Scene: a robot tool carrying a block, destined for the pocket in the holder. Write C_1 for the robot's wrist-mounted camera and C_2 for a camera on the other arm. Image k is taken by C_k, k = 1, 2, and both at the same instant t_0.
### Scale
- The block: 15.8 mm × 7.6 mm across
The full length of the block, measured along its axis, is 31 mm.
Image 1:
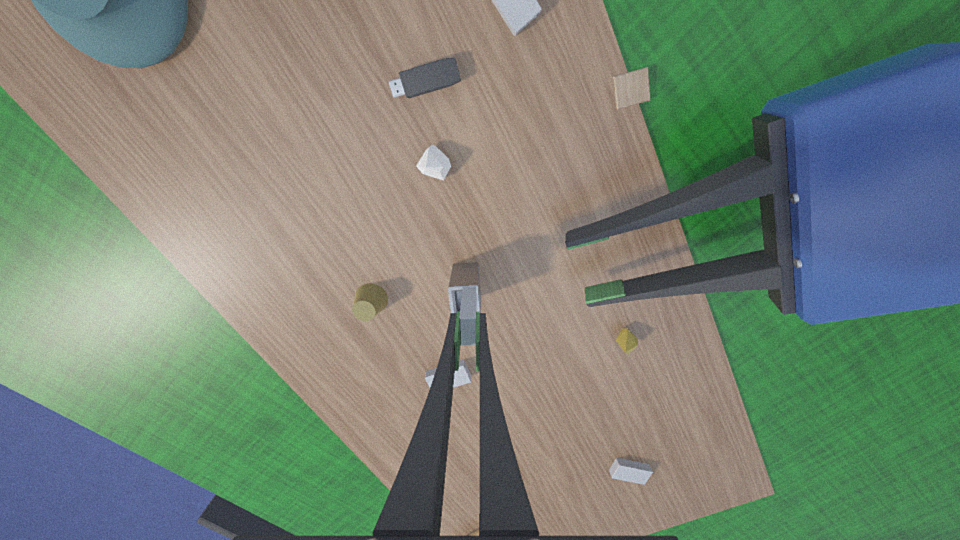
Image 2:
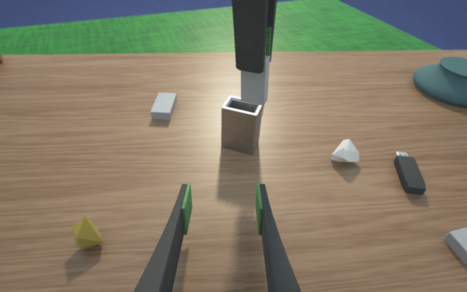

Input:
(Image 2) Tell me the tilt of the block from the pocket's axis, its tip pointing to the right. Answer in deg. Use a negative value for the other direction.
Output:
3
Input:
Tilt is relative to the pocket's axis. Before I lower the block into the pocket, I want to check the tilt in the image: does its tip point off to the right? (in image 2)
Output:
Yes
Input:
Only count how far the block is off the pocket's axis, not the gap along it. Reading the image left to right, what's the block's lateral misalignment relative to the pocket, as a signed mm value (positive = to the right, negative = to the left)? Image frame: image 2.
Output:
+7.5 mm
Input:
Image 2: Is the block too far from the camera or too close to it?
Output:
Too close to the camera, by 5.8 mm.
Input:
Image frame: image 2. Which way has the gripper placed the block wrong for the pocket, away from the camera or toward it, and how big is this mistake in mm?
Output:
Toward the camera, 5.8 mm.
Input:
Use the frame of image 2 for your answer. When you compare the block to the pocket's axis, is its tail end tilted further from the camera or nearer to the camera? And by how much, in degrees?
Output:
1° further
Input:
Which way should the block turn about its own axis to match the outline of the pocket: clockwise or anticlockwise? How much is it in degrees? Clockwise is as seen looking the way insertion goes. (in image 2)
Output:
4° anticlockwise
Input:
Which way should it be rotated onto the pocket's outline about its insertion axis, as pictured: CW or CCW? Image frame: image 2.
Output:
CCW
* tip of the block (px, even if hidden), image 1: (469, 298)
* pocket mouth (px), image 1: (464, 306)
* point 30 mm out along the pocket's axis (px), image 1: (462, 335)
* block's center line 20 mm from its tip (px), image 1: (468, 319)
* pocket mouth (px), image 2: (242, 104)
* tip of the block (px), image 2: (254, 101)
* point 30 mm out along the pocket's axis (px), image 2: (245, 64)
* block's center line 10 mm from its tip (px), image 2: (254, 87)
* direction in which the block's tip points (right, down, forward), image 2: [0.02, 0.77, 0.64]
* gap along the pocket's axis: 0.76 cm
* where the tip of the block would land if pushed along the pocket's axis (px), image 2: (253, 110)
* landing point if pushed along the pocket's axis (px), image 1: (470, 292)
